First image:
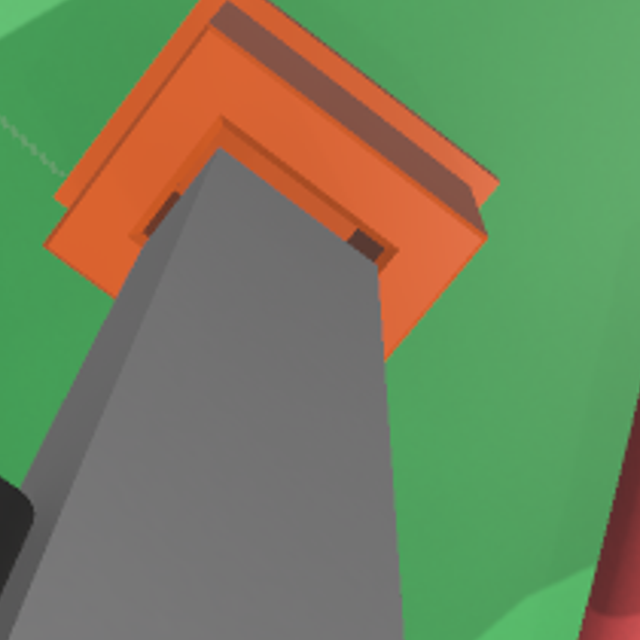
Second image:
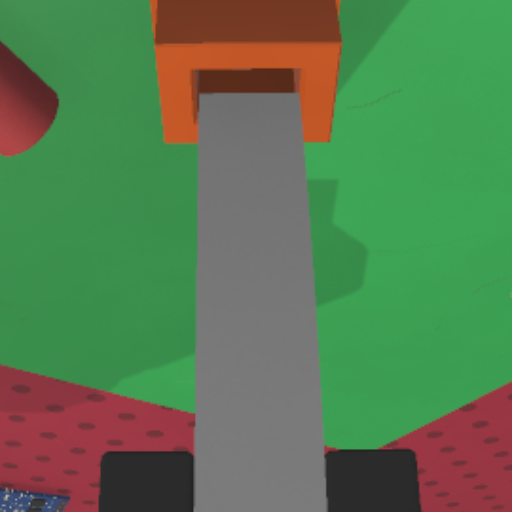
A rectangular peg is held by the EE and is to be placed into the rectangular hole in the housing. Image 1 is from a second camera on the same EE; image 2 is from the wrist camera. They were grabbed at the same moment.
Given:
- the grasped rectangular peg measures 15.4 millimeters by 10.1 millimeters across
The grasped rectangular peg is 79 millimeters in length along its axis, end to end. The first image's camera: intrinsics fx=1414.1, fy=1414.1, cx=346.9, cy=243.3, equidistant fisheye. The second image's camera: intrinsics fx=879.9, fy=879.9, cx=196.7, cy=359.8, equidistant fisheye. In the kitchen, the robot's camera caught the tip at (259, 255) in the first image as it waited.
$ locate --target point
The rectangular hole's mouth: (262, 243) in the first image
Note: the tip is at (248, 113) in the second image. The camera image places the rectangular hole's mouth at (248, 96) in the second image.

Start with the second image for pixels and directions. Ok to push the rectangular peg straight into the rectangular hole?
Yes. It's lined up and straight, so guide it straight in.
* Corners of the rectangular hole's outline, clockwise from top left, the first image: (222, 127), (385, 251), (301, 353), (140, 234)
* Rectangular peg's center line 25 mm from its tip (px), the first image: (235, 367)
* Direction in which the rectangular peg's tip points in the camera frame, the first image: [0.00, -0.26, 0.96]
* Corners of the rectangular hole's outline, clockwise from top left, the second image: (195, 73), (301, 72), (297, 120), (198, 120)
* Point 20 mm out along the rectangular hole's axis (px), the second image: (251, 194)
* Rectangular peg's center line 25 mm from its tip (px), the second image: (253, 242)
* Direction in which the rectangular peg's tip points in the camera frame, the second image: [0.01, -0.89, 0.46]
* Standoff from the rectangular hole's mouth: 3.7 mm
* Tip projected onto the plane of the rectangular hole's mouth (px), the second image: (248, 97)
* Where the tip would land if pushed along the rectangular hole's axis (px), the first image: (262, 242)
